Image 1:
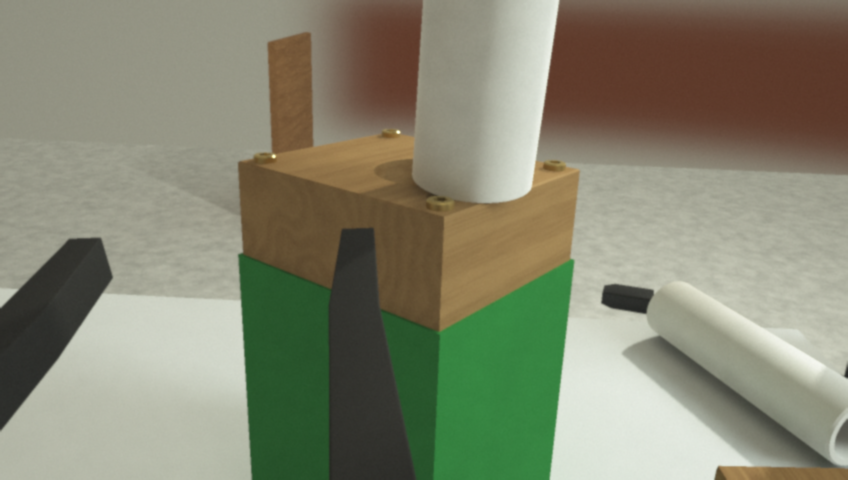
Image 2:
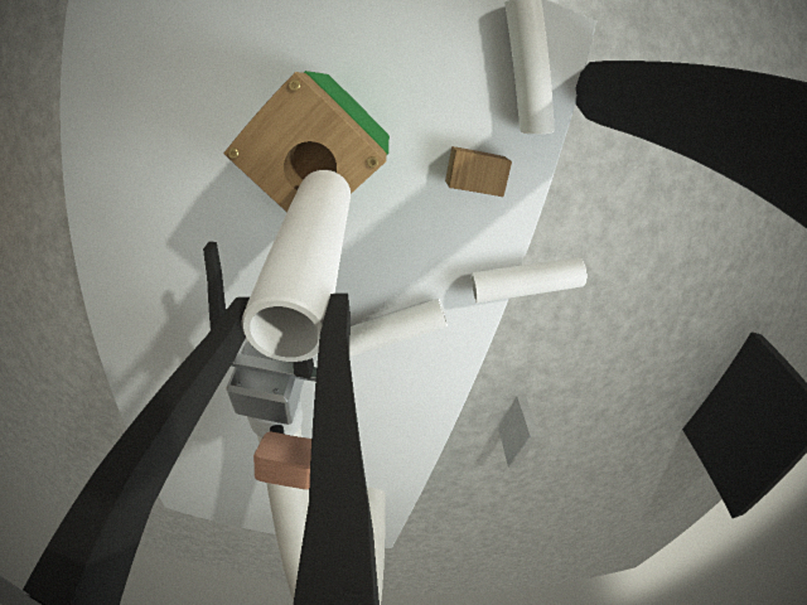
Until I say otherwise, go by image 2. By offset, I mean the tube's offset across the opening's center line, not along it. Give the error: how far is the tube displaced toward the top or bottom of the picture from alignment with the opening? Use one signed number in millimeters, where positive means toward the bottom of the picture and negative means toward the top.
+16.0 mm
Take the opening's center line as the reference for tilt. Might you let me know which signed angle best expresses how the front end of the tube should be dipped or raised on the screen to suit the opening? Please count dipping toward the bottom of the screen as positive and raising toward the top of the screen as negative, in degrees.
+7°
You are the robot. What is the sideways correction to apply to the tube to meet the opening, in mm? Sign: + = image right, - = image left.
-8.0 mm
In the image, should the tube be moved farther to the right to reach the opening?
No
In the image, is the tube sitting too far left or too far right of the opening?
Right
